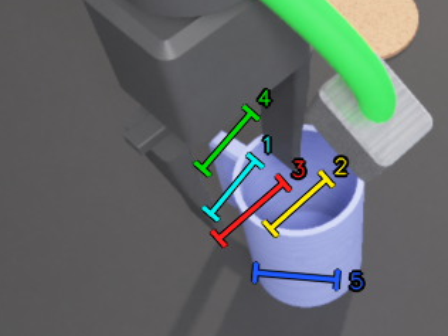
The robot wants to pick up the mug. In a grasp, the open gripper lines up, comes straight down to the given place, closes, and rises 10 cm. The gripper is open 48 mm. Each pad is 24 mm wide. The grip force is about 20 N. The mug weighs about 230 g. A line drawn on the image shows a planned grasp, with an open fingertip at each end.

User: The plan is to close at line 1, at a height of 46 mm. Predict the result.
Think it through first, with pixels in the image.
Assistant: Open fingertips: (210, 213) and (255, 160)
Way in: clear.
The fingers overlap it by 43 mm from their tips.
Width at the pads: 11 mm
Once gripped, the pads press on it head-on.
Weight: about 230 g
Center of mass: (296, 221), 52 mm horizontally from the middle of where it's gripped
The pads can hold that.
Answer: It's held firmly, and lifts cleanly.
